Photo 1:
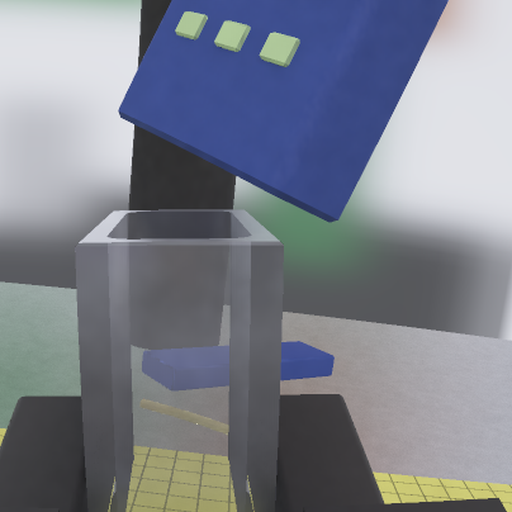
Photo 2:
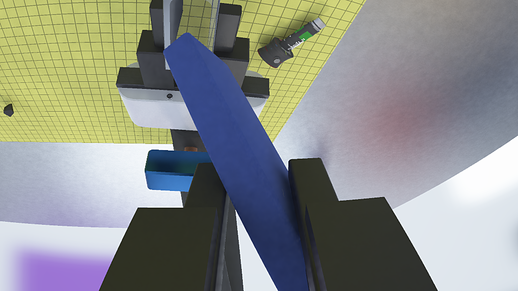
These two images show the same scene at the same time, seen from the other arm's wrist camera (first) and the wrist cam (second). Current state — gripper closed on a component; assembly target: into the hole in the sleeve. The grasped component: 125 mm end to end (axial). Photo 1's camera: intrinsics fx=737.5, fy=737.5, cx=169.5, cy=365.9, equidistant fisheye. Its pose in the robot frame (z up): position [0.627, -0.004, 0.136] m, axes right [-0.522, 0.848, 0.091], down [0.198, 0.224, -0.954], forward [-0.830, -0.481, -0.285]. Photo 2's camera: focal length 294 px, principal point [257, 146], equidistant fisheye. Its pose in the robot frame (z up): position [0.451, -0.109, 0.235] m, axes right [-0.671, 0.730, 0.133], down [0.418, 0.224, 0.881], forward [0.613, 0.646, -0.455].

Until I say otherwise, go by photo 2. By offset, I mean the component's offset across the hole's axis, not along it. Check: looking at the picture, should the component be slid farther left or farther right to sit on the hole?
Farther left
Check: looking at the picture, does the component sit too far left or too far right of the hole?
Too far right
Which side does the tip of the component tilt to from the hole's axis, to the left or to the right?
left
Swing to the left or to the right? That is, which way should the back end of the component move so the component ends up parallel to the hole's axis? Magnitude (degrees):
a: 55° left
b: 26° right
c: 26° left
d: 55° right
c
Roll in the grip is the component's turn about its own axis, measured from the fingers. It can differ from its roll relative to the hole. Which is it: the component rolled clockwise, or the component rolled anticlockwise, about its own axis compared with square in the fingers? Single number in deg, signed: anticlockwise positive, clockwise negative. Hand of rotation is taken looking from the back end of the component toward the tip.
23
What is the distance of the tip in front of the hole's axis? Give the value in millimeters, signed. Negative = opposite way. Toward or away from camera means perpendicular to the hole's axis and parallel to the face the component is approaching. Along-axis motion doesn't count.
-5.3
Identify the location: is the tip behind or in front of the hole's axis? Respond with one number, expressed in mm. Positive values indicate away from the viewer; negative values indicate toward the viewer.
5.3
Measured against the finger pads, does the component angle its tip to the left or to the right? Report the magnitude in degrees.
25° left
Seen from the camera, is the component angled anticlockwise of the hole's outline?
Yes
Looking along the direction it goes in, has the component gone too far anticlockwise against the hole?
Yes
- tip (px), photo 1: [216, 163]
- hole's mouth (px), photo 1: [179, 222]
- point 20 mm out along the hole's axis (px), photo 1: [177, 90]
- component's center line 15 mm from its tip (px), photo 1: [262, 70]
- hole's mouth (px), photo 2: [189, 36]
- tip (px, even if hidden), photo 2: [197, 58]
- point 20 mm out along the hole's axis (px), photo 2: [183, 66]
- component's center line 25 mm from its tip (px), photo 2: [218, 98]
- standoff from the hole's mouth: 8.9 mm
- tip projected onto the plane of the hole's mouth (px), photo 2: [199, 46]
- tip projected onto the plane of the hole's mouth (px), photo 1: [216, 225]
